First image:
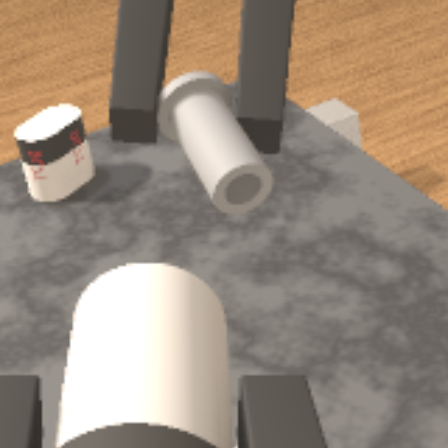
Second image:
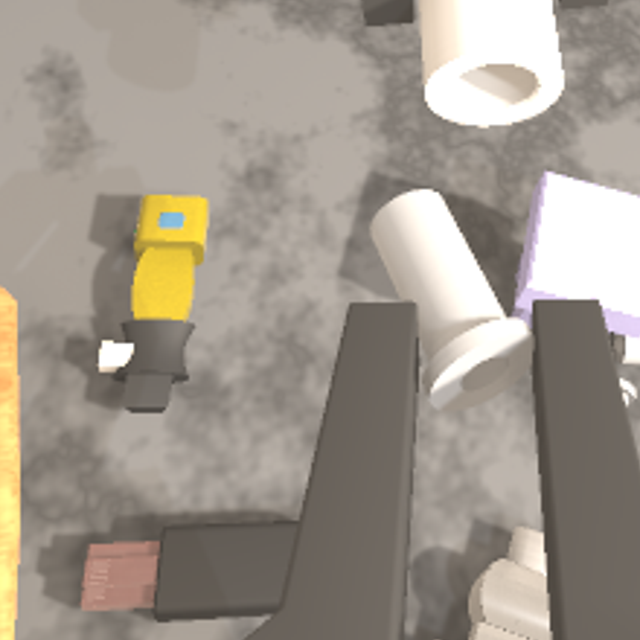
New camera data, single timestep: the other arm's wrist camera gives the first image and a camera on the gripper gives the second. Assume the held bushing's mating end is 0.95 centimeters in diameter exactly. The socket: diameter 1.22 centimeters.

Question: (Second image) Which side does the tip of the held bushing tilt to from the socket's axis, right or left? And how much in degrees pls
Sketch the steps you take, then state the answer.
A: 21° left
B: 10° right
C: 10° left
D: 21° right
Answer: Tip at (407, 217)
20 mm back along its center line: (477, 358)
If it were straight, that would be at (414, 387)
The difference has a component of 65.5 px right
At about 9.27 px/mm, that's 65.5 / 9.27 = 7.1 mm
Its tail end leans asin(7.1 / 20) = 21° that way, so its tip points left
Final answer: A

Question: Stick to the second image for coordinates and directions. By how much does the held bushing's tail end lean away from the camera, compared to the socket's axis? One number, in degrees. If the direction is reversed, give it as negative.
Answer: -9

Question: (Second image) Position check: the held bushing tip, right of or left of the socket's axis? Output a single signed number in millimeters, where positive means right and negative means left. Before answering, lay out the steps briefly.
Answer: Tip at (407, 217), socket at (494, 89)
Gap along the axis ≈ 21.9 mm
Pushed straight in, it lands at (400, 66)
Its miss has a component of 91.7 px left
Scale that way ≈ 7.26 px/mm
Offset = 91.7 / 7.26 = 12.6 mm
Final answer: -12.6

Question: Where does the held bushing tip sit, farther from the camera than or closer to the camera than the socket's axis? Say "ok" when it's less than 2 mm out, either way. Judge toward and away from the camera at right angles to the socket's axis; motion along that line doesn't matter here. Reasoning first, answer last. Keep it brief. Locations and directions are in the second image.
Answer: The second image: tip at (407, 217), socket at (494, 89)
The first image: tip at (243, 189), socket at (150, 325)
Let g be the gap along the axis, d the offset away from the second image's camera, and s the offset to the right in the second image
s ≈ -12.6 mm
In the second image it looks 14.1 mm out along the axis: 0.84 g + 0.53 d + 0.03 s = 14.1
In the first image it looks 19.9 mm out along the axis: 0.64 g - 0.77 d + 0.01 s = 19.9
Solving: g = 22.1 mm, d = -7.7 mm
Final answer: closer
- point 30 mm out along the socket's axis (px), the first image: (156, 198)
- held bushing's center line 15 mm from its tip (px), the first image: (206, 128)
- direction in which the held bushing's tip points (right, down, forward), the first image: [0.31, 0.51, -0.80]
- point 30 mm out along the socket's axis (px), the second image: (517, 296)
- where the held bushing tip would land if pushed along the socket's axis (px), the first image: (252, 283)

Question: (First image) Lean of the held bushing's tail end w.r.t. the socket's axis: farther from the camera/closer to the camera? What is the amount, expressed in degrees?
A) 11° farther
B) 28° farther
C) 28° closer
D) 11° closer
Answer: D
